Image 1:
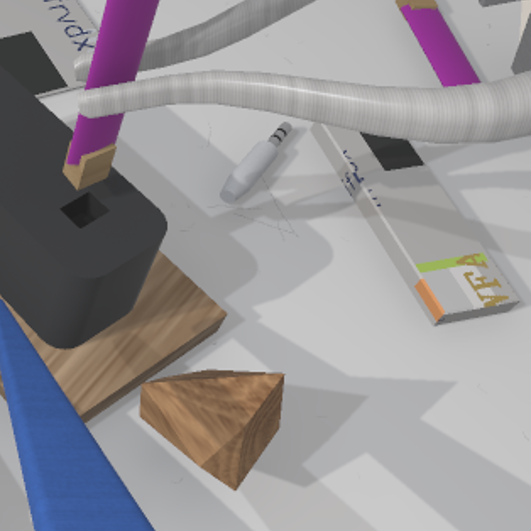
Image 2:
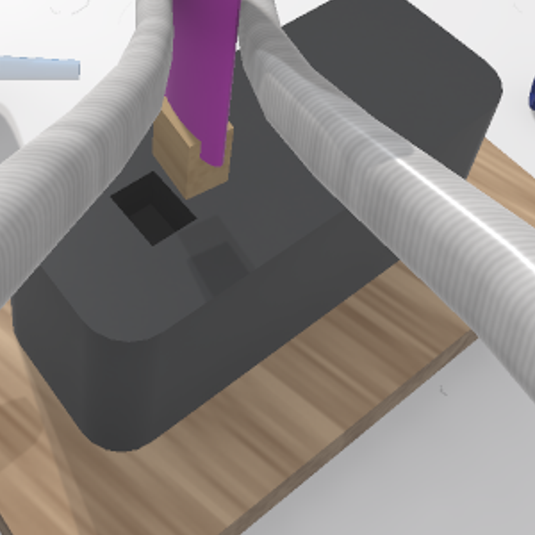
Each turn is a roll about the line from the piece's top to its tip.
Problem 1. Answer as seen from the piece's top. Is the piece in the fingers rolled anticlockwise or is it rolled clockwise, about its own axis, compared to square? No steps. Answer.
anticlockwise

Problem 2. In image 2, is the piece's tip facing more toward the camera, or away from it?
away
